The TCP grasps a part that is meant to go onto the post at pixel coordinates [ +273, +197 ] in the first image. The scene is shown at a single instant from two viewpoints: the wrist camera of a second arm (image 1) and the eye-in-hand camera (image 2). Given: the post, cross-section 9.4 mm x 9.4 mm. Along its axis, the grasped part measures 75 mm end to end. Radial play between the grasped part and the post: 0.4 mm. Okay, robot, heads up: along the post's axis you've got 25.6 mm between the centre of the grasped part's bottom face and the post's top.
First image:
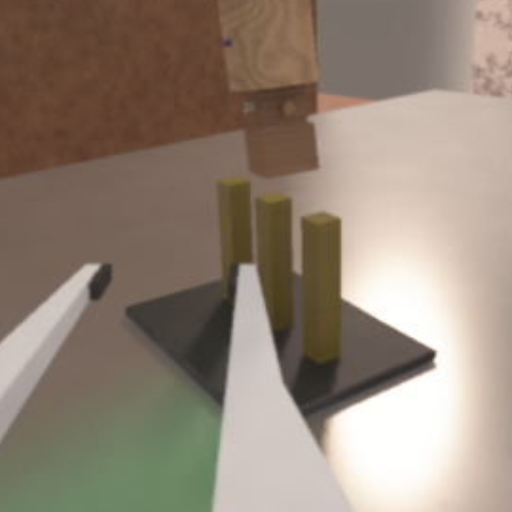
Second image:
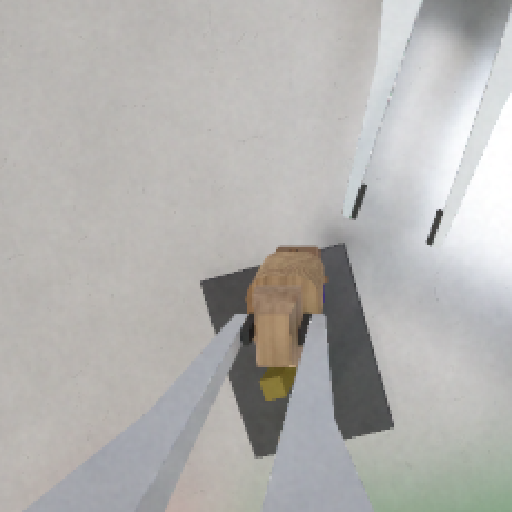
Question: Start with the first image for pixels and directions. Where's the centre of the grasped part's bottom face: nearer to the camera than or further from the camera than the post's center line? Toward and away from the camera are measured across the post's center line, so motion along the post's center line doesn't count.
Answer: Nearer

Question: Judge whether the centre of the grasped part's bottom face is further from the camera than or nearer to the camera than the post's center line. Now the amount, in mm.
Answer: Nearer, 58 mm

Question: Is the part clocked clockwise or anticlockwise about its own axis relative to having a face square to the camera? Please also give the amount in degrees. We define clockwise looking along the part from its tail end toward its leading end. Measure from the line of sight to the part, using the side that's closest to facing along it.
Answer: Anticlockwise, 18 degrees

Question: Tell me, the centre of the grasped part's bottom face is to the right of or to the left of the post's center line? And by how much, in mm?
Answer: Right, 3 mm

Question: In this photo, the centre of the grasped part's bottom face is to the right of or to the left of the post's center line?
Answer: Right

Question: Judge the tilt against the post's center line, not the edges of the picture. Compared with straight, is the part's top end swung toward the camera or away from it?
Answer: The top end is swung away from the camera.

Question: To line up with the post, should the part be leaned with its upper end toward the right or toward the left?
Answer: Its upper end should be leaned toward the right.

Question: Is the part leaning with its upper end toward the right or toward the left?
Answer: Its upper end is leaning toward the left.

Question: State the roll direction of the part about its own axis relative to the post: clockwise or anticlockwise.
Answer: Clockwise
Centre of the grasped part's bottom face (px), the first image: (283, 170)
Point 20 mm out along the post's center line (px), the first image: (271, 142)
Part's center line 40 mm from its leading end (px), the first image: (264, 16)
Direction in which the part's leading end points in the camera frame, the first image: [0.12, 0.97, 0.21]
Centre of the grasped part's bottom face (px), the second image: (298, 266)
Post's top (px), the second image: (273, 388)
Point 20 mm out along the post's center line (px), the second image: (264, 404)
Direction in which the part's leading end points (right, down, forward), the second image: [-0.02, -0.25, 0.97]
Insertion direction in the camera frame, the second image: [0.03, -0.11, 0.99]
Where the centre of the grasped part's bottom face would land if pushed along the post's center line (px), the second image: (307, 258)
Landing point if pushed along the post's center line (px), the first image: (285, 259)

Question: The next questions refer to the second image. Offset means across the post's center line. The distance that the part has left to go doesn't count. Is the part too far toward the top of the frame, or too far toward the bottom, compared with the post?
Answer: Too far toward the top
